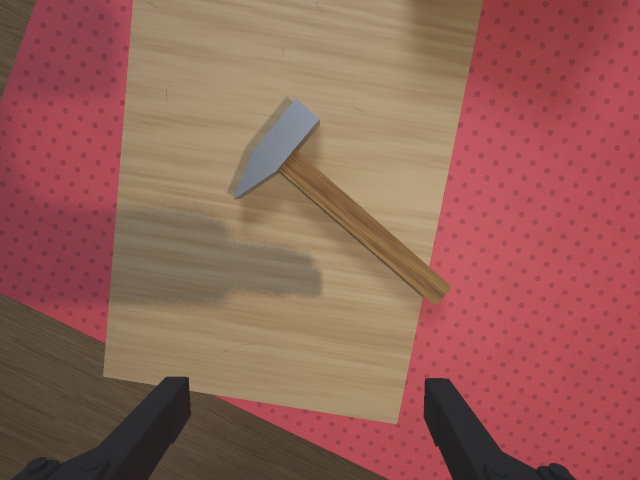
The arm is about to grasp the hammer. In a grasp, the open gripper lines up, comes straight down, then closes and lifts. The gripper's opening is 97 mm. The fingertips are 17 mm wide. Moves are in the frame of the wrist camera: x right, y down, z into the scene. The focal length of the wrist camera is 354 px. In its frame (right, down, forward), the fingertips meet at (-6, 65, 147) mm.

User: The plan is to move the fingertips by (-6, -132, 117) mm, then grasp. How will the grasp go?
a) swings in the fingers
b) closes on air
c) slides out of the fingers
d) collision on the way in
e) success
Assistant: e
